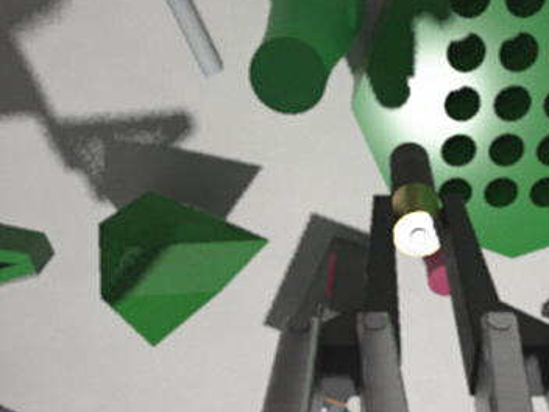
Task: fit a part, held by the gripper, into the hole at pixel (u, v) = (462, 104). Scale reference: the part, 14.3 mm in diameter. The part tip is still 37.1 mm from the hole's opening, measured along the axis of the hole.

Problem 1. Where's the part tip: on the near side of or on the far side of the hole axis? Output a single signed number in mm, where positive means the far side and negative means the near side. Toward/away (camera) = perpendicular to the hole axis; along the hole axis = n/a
0.6

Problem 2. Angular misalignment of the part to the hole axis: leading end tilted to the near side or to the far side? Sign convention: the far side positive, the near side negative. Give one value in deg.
0
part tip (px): [409, 160]
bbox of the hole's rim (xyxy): [442, 85, 481, 122]
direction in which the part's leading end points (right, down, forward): [0.00, -0.53, 0.85]
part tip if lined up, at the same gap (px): [476, 139]
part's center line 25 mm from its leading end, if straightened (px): [413, 193]
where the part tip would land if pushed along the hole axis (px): [404, 122]
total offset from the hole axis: 24.3 mm
